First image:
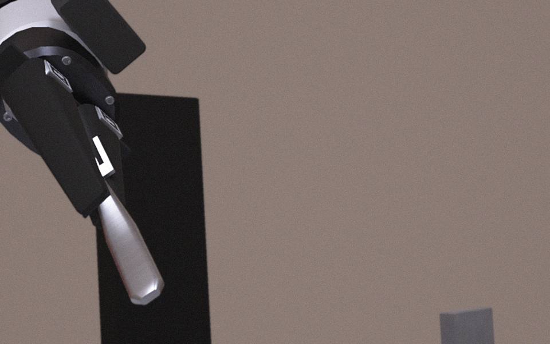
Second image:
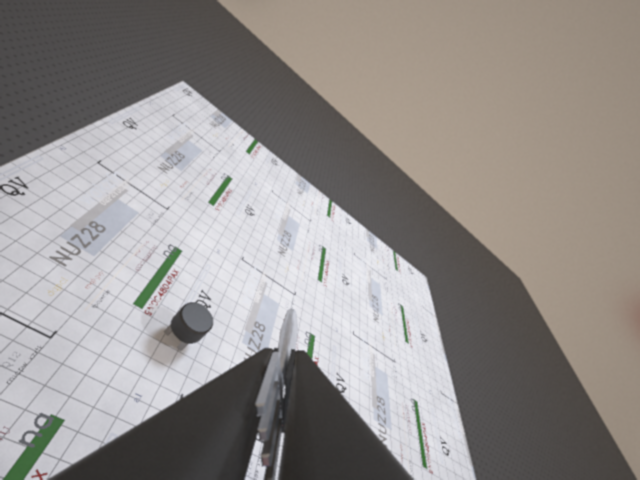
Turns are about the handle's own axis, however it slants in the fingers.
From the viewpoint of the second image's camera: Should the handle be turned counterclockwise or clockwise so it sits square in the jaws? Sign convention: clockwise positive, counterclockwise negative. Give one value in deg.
10.2
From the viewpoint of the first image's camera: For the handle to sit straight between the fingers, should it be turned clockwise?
No
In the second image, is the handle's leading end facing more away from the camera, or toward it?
Away
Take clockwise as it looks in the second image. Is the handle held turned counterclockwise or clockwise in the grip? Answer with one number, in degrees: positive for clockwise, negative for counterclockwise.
-10.2
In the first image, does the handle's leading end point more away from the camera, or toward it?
Toward
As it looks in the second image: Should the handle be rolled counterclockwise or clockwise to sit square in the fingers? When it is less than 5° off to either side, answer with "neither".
Clockwise
